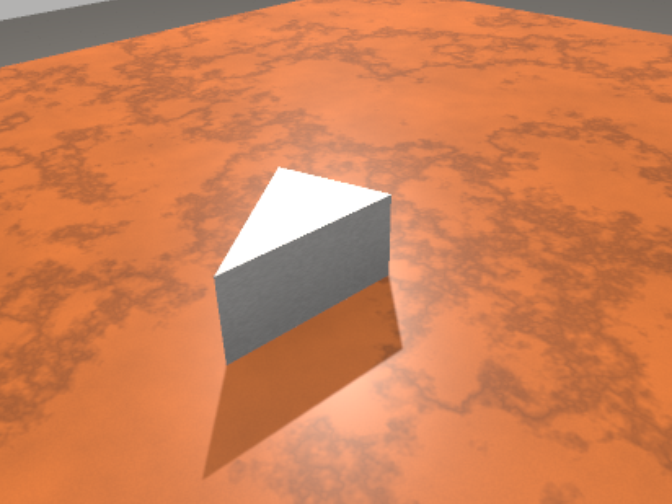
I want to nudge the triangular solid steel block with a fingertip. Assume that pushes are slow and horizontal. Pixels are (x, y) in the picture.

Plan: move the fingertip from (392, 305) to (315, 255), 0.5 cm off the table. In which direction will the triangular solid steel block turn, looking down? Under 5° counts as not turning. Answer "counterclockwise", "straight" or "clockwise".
counterclockwise
